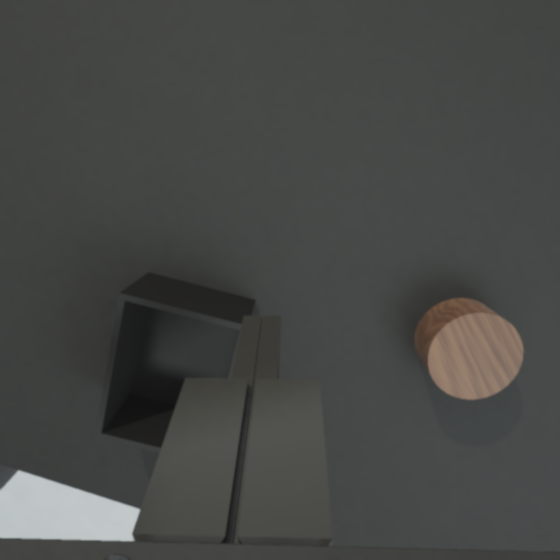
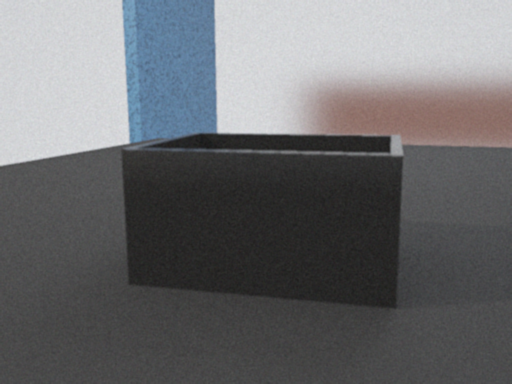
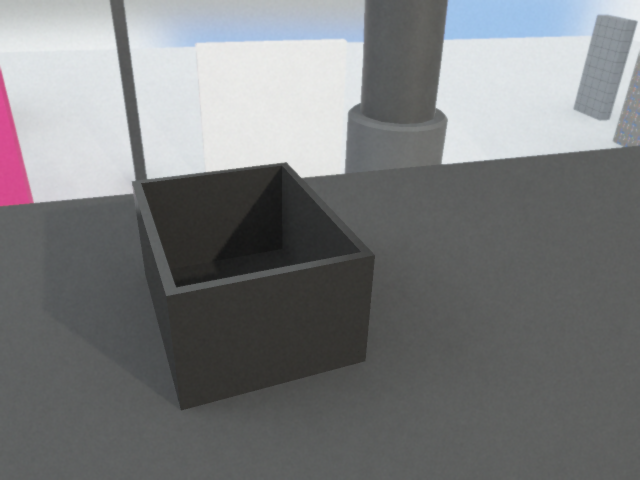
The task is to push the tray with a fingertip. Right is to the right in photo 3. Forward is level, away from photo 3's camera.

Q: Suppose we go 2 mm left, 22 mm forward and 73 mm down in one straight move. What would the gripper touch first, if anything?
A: Nothing
